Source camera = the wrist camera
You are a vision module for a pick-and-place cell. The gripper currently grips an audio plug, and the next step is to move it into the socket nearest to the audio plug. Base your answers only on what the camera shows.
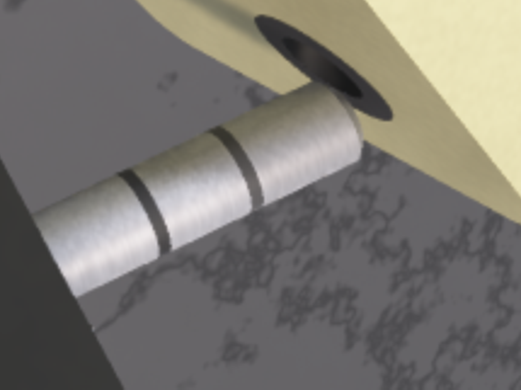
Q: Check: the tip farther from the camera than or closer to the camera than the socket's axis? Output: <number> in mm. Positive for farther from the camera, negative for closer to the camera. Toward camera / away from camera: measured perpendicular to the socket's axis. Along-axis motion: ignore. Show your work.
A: Tip at (343, 116), socket at (322, 67)
Gap along the axis ≈ 2.6 mm
Pushed straight in, it lands at (364, 89)
Its miss has a component of 7.8 px closer to the camera
Scale that way ≈ 2.94 px/mm
Offset = 7.8 / 2.94 = 2.7 mm
Final answer: -2.7

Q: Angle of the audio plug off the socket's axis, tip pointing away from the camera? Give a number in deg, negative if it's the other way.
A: 12
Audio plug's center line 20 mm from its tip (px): (104, 230)
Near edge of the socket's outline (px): (328, 58)
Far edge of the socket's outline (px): (316, 75)
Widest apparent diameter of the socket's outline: 99 px
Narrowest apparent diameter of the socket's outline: 20 px
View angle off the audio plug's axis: 68°
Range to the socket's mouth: 11.9 cm
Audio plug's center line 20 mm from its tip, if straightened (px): (174, 330)
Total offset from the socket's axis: 4.2 mm
